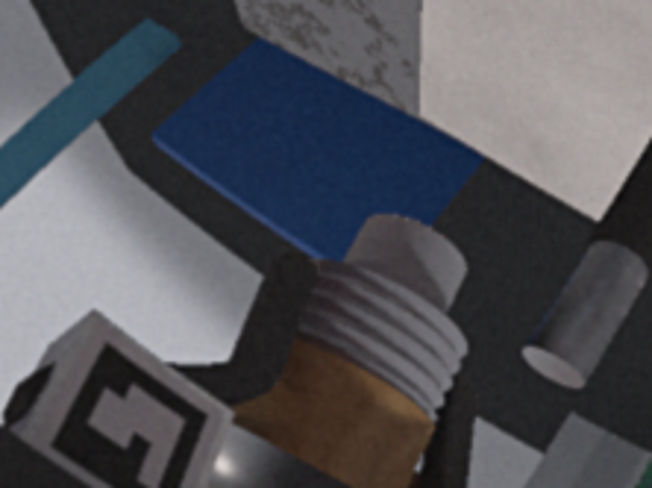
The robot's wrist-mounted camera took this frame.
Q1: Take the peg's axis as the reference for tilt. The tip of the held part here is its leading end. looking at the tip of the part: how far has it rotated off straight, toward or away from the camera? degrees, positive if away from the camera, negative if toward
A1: +4°
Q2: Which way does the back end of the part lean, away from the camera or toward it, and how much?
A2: Toward the camera, 4 degrees.
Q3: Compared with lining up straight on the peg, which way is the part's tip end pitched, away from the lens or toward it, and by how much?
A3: Away from the lens, 4°
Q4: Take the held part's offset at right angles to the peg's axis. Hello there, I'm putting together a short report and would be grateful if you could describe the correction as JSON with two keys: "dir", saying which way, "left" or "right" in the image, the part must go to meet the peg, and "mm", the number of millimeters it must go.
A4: {"dir": "right", "mm": 28.3}
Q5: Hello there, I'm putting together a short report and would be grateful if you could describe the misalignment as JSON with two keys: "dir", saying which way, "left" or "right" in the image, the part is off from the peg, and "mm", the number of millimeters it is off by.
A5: {"dir": "left", "mm": 28.3}
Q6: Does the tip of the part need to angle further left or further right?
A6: Further right
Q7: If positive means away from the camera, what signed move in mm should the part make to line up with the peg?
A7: +15.1 mm
